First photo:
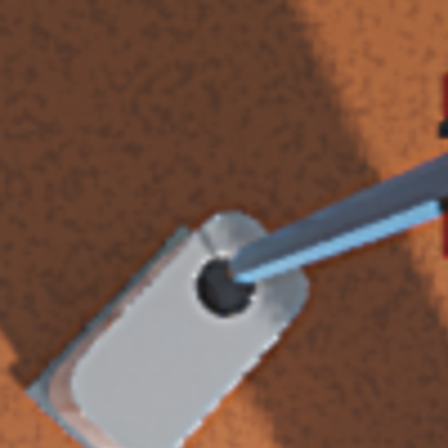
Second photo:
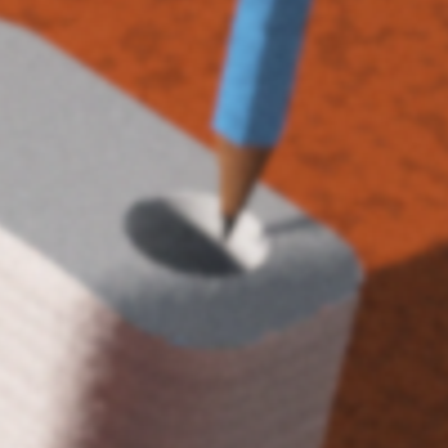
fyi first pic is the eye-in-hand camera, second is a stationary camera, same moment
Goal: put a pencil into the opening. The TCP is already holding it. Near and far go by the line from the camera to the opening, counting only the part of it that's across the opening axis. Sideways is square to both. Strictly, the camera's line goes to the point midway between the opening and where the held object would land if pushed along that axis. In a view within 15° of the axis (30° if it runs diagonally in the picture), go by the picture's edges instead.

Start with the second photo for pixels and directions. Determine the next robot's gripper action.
Swing the pencil's back end 2 degrees further from the camera, pivoting on its leading end. Shift the pencil 3.4 mm to the left. Then guide it straight in.
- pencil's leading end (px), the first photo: (226, 272)
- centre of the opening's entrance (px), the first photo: (225, 286)
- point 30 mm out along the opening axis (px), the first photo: (258, 269)
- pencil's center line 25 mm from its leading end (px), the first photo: (257, 260)
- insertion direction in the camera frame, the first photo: [-0.28, 0.02, 0.96]
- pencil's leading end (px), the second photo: (225, 238)
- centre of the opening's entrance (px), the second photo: (195, 234)
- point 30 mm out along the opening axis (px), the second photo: (248, 6)
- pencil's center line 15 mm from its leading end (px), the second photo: (249, 128)
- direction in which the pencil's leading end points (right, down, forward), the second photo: [-0.08, 0.74, 0.67]
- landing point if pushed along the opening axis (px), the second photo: (225, 239)
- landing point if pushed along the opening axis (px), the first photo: (226, 272)
